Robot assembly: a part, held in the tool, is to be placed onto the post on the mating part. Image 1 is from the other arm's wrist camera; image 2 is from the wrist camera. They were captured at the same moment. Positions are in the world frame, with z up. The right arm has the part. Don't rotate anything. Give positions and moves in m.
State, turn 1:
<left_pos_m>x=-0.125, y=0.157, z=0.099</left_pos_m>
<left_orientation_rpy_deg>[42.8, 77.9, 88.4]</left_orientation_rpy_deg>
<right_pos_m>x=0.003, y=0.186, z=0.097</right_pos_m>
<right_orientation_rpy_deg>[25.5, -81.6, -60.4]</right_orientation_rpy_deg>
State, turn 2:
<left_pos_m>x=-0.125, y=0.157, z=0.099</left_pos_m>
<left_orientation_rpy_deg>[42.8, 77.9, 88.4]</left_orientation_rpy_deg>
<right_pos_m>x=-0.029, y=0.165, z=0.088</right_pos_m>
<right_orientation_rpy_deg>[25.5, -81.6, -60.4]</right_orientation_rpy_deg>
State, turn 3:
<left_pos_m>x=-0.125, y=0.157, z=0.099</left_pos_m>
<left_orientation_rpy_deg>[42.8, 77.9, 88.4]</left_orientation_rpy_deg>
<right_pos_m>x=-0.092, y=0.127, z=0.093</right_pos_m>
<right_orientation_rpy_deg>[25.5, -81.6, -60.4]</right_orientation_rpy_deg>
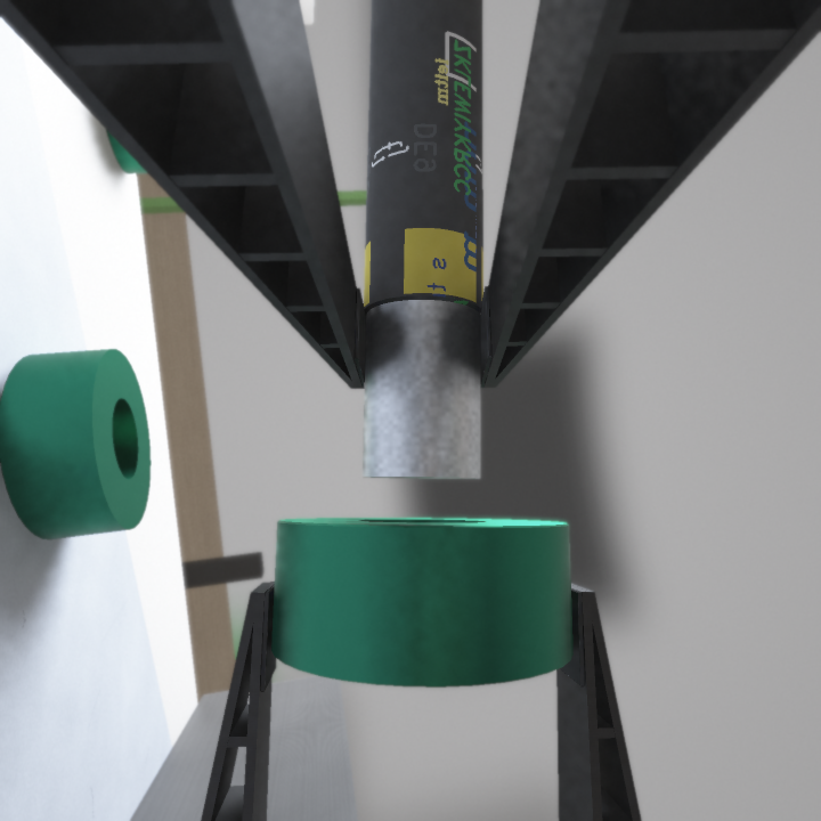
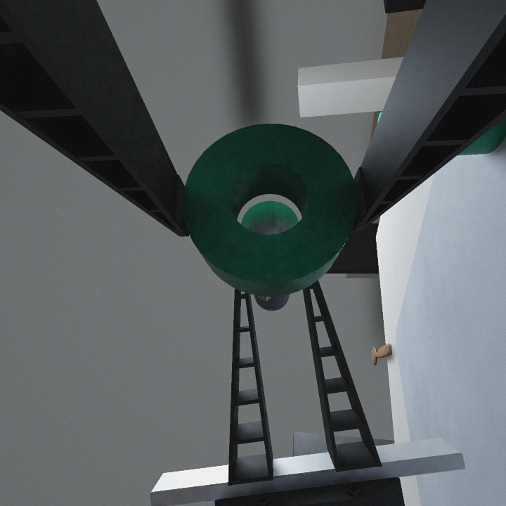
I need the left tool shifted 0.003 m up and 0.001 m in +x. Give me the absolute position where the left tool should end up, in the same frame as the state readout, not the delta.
x=-0.124, y=0.157, z=0.102
